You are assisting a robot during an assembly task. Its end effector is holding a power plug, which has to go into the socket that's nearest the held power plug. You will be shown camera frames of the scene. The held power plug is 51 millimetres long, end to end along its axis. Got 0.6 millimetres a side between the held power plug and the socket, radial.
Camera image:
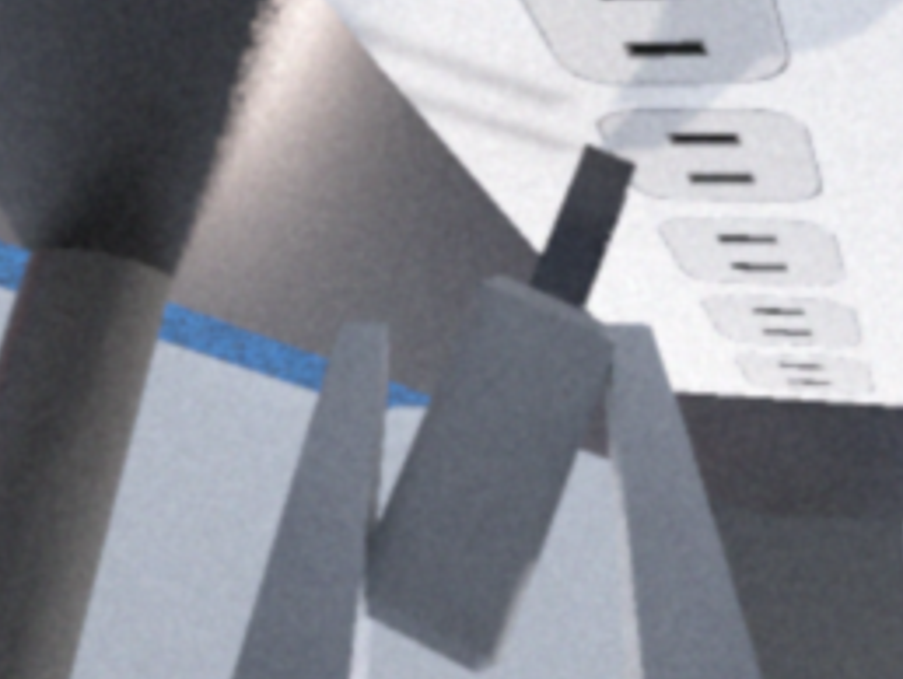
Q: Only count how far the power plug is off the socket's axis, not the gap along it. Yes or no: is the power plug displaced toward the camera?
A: Yes
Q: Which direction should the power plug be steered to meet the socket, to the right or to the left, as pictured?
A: It should be steered to the right.
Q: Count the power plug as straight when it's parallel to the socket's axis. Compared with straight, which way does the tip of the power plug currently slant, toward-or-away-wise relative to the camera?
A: Toward the camera
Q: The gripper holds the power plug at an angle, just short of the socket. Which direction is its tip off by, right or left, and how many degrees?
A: Right, 17 degrees
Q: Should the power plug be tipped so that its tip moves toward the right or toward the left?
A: Its tip should move toward the left.
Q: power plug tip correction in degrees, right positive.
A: -17
